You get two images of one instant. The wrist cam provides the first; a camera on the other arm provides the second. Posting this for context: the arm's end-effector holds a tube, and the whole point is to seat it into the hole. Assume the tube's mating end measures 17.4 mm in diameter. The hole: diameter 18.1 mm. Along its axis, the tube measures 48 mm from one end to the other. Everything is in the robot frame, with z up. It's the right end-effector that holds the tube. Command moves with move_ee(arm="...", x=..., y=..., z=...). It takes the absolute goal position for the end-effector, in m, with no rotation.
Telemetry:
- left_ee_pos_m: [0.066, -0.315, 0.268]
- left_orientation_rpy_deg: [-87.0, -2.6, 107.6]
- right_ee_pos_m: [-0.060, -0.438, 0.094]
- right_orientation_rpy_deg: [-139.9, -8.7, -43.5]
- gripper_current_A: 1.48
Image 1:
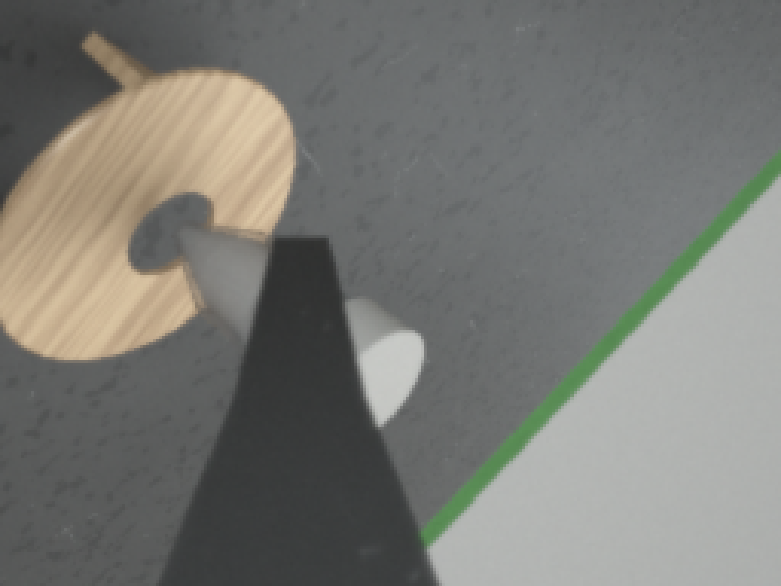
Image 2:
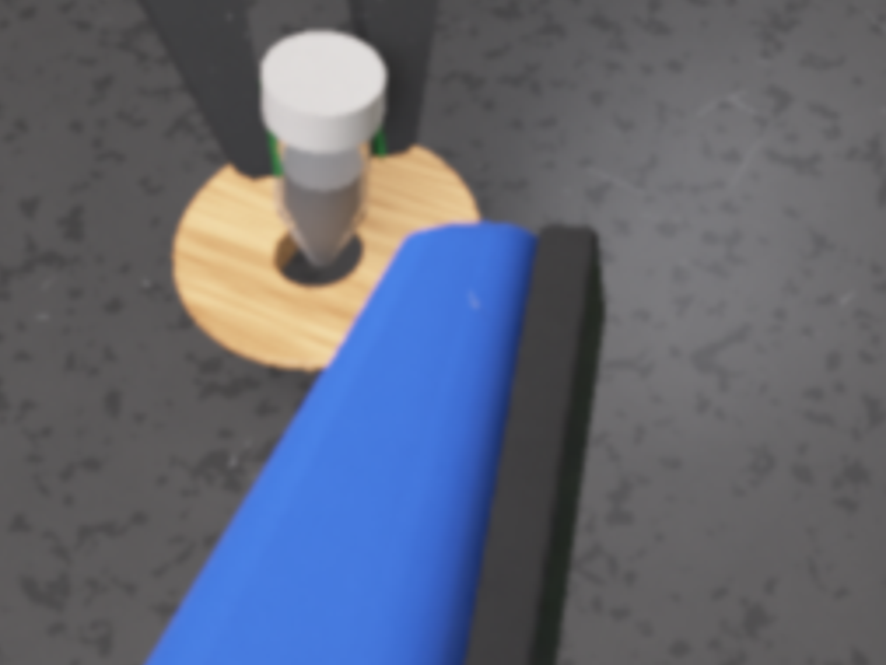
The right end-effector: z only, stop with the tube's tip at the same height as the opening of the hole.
move_ee(arm="right", x=-0.060, y=-0.438, z=0.094)

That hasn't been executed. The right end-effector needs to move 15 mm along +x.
move_ee(arm="right", x=-0.045, y=-0.438, z=0.094)
